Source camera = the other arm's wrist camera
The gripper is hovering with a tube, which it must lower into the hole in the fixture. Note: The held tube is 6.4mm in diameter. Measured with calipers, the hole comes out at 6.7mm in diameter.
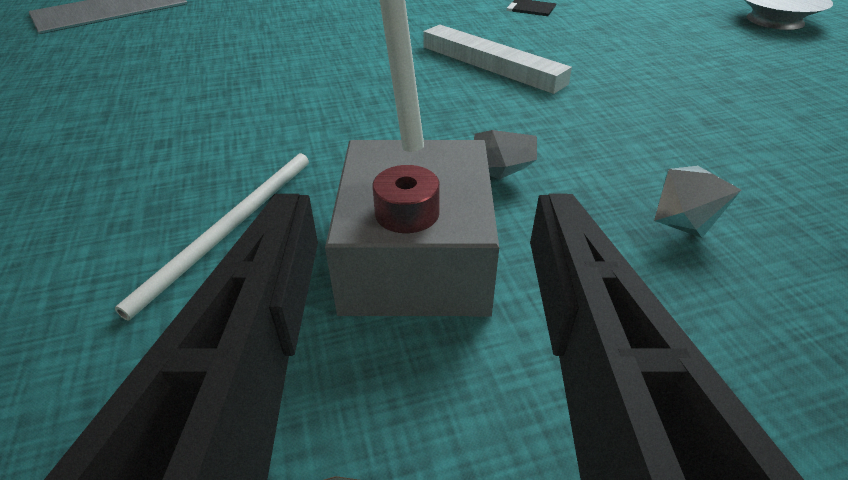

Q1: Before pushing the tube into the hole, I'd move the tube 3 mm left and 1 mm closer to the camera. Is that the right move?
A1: No. Tilt the tube's rear end 6° right and 8° closer to the camera, pivoting on its tip. Then make that move, and slide it straight in.

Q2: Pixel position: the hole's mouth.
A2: (406,182)

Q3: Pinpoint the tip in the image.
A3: (413,147)

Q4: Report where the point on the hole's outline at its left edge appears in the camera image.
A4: (395,183)

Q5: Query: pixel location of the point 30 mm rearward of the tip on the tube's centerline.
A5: (398,41)

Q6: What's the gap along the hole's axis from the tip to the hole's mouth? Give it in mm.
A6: 12 mm

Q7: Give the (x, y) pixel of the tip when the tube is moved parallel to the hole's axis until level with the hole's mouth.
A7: (414,181)

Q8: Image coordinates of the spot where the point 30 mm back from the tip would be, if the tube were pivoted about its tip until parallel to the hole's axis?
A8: (410,45)
